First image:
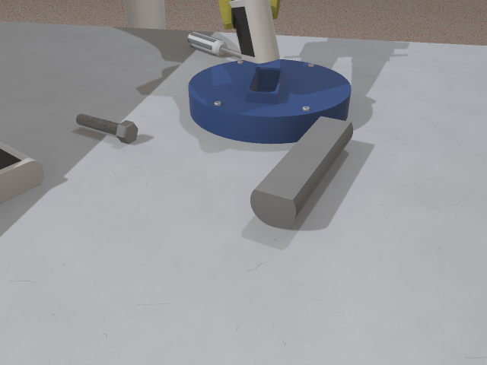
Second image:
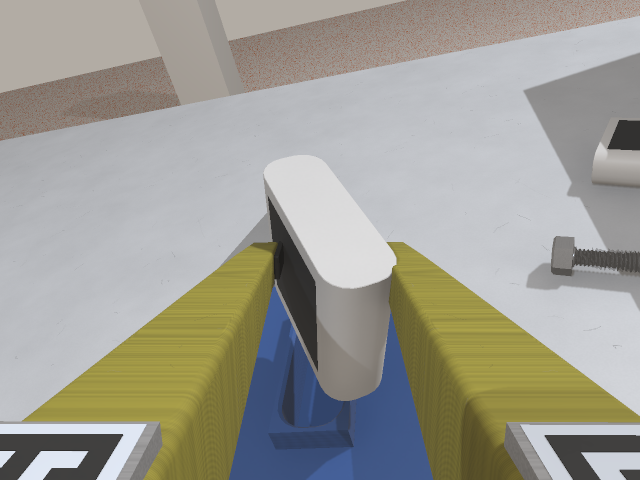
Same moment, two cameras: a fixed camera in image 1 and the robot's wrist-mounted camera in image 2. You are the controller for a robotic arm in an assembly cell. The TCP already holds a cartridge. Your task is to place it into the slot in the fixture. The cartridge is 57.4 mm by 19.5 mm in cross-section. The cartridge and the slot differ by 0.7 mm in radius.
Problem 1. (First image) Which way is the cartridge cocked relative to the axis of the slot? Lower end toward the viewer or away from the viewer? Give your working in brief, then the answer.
If it were straight, the cartridge would be seen about 73° from end-on
It's seen about 82° from end-on
Its back end leans 82 - 73 = 9° away from the viewer, so its lower end points toward the viewer
=> Toward

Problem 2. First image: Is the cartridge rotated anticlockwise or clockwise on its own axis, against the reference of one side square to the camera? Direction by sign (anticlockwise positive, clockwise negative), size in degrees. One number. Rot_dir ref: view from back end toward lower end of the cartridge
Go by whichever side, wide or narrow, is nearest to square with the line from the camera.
18

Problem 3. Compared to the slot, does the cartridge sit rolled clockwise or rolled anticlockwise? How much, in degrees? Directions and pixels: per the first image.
28° anticlockwise

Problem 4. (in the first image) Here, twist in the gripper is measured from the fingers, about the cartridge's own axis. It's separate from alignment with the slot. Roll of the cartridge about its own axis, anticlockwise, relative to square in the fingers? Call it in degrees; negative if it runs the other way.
23

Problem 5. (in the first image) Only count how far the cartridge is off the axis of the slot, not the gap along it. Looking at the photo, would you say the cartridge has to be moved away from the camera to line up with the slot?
No

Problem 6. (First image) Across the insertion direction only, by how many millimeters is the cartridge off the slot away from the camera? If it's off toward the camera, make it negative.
+4.1 mm

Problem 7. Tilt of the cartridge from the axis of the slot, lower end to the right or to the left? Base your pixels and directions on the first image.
Right

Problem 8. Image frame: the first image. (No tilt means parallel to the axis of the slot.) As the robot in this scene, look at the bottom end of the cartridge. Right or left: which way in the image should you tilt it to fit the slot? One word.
left
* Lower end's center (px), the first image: [259, 58]
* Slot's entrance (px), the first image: [266, 79]
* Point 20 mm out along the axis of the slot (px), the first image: [266, 56]
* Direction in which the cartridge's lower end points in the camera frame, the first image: [0.21, 0.90, 0.39]
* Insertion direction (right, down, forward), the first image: [0.00, 0.84, 0.54]
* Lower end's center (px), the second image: [323, 325]
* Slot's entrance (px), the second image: [318, 352]
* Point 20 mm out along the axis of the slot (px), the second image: [304, 312]
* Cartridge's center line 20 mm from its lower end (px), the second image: [323, 284]
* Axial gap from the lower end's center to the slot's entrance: 16.6 mm
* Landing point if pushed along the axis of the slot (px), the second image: [334, 358]
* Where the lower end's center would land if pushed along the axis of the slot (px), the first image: [259, 77]

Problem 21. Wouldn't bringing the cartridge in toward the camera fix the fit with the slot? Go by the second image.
No

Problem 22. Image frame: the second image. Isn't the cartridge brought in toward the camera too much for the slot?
Yes

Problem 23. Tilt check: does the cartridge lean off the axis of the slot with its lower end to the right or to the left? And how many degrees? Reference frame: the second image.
10° left

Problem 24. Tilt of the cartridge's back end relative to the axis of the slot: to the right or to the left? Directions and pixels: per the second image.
Right

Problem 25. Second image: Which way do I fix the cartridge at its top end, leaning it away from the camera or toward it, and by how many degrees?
Away from the camera, 11°

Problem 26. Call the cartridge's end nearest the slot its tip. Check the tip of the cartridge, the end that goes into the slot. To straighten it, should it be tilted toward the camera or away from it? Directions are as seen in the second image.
Toward the camera
